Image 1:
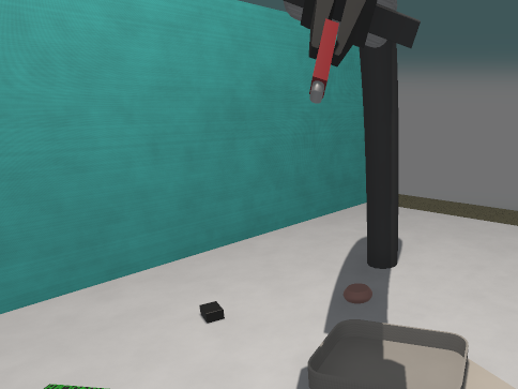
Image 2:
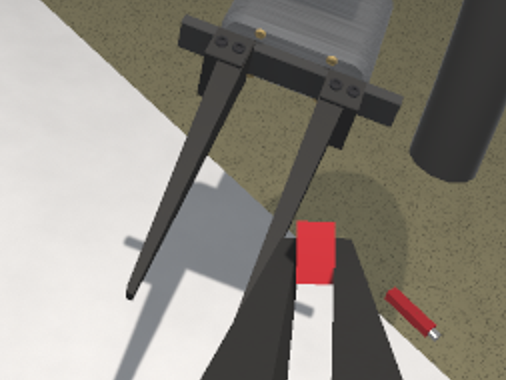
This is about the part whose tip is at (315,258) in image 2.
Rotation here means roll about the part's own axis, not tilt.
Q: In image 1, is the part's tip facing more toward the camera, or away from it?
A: toward

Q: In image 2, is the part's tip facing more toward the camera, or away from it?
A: away
